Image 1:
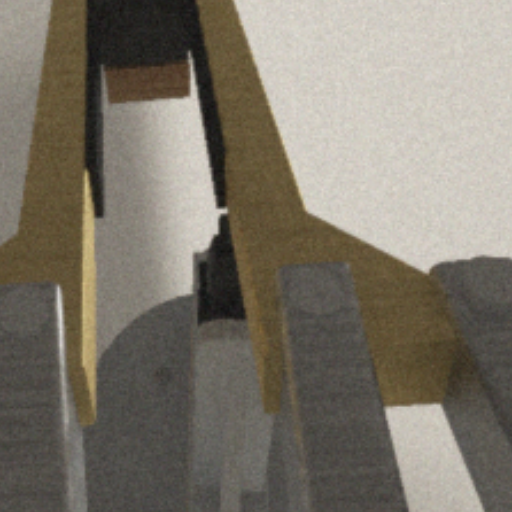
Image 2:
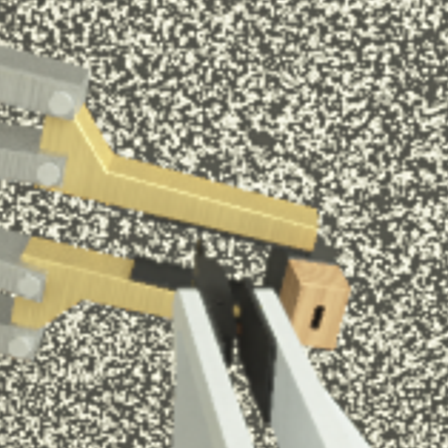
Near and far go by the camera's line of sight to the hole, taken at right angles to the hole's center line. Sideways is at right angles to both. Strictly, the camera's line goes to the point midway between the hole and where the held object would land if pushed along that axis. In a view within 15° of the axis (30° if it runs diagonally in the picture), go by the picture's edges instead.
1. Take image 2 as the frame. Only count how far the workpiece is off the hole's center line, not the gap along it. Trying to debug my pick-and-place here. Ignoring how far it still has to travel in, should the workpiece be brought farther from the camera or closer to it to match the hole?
Farther
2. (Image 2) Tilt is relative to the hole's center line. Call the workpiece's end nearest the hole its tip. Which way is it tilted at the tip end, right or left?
right
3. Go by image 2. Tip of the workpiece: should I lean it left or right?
Left.
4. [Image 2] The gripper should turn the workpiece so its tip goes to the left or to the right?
So the tip goes to the left.
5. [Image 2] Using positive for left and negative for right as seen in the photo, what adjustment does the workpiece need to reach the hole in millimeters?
-15.8 mm
